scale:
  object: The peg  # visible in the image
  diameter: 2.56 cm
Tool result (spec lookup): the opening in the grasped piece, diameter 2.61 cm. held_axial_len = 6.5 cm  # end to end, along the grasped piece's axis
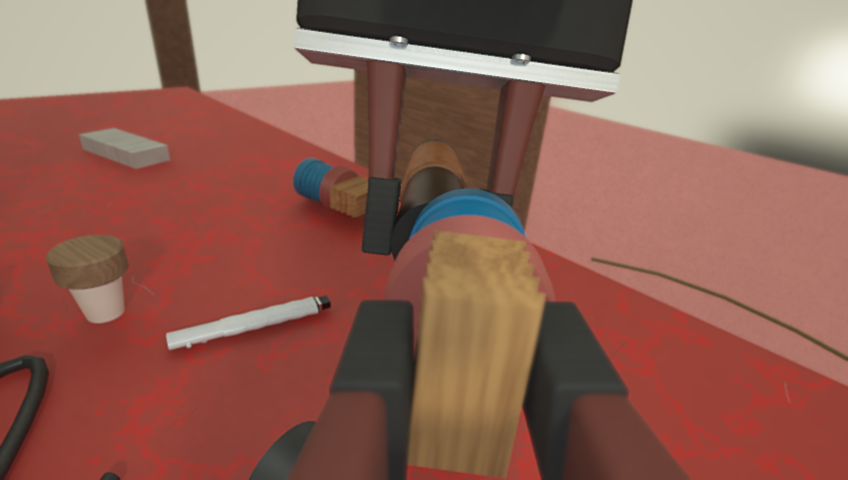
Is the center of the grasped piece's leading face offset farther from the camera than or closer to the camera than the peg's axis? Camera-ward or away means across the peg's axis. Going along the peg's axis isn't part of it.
closer

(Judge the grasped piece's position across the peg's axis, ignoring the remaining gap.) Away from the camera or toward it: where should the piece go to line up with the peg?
Away from it

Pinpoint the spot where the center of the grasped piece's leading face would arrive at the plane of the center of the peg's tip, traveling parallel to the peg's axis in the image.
x=466, y=238

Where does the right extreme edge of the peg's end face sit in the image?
x=479, y=240

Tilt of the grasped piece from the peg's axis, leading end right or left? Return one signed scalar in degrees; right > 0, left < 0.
+4

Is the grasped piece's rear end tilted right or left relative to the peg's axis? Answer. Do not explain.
left

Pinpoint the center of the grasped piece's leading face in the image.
x=467, y=243

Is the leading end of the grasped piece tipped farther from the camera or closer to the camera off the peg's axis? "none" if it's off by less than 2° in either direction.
none

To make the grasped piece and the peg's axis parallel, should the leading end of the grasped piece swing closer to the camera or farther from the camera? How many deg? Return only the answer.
farther, 1°

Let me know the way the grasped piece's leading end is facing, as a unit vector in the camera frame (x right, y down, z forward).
[0.07, -0.34, 0.94]

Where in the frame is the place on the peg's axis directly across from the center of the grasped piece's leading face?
x=435, y=250

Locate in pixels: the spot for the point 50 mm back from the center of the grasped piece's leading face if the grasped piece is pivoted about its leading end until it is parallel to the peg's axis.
x=487, y=334
